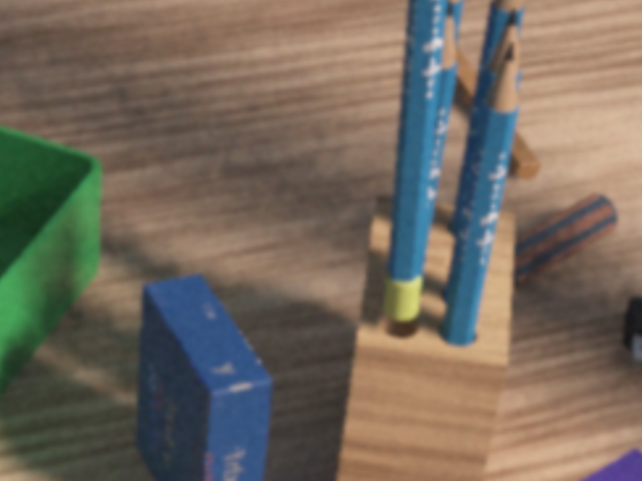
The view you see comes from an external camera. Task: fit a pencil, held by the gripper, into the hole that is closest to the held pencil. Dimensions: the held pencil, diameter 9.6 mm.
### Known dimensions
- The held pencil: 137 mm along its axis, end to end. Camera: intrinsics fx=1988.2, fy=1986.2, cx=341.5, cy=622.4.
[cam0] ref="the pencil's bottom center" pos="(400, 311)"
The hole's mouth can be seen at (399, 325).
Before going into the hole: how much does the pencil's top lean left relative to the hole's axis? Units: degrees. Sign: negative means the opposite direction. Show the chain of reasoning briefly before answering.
Bottom at (400, 311)
50 mm back along its center line: (413, 161)
If it were straight, that would be at (424, 160)
The difference has a component of 10.9 px left
At about 3.83 px/mm, that's 10.9 / 3.83 = 2.8 mm
Its top leans asin(2.8 / 50) = 3° that way, so its bottom points right
So: 3
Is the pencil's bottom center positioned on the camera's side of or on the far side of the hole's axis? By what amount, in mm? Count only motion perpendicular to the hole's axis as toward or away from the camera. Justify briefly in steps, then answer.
Bottom at (400, 311), hole at (399, 325)
Gap along the axis ≈ 6.3 mm
Pushed straight in, it lands at (397, 329)
Its miss has a component of 3.7 px towards the camera
Scale that way ≈ 2.21 px/mm
Offset = 3.7 / 2.21 = 1.7 mm
So: camera's side, 1.7 mm
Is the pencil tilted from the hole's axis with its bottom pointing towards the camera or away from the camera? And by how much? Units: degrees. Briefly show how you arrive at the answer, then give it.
Bottom at (400, 311)
50 mm back along its center line: (413, 161)
If it were straight, that would be at (424, 160)
The difference has a component of 2.4 px towards the camera
At about 2.17 px/mm, that's 2.4 / 2.17 = 1.1 mm
Its top leans asin(1.1 / 50) = 1° that way, so its bottom points away from the camera
So: away, 1°
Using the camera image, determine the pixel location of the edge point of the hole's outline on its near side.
(397, 338)
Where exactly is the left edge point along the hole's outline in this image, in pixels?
(379, 322)
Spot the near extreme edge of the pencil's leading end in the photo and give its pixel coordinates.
(399, 320)
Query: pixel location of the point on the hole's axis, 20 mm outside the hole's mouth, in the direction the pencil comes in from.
(408, 268)
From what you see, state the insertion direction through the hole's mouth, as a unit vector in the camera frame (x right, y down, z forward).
[-0.11, 0.68, 0.73]
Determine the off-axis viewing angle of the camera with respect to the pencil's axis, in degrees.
51°
